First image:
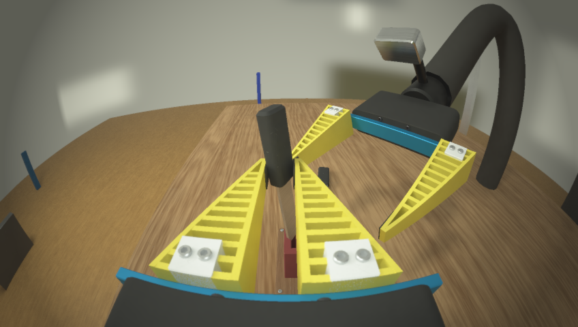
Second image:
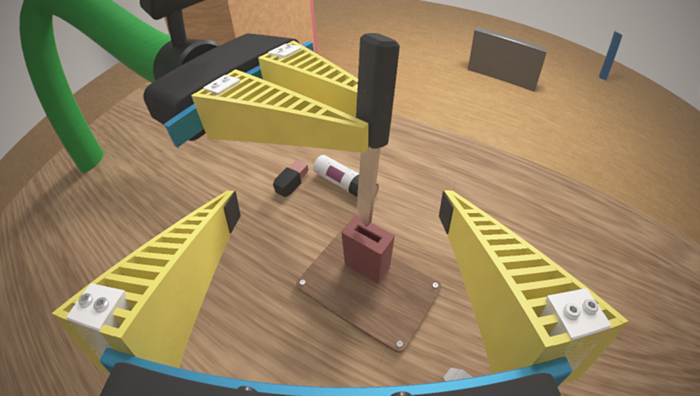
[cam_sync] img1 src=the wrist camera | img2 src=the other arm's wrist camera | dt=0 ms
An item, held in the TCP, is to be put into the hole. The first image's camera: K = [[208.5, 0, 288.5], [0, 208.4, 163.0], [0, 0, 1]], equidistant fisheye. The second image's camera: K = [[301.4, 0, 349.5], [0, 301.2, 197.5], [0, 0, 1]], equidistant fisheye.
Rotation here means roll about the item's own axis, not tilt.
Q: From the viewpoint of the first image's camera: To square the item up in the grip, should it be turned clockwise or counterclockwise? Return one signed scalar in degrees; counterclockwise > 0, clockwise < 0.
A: 30
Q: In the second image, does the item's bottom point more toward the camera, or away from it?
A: away
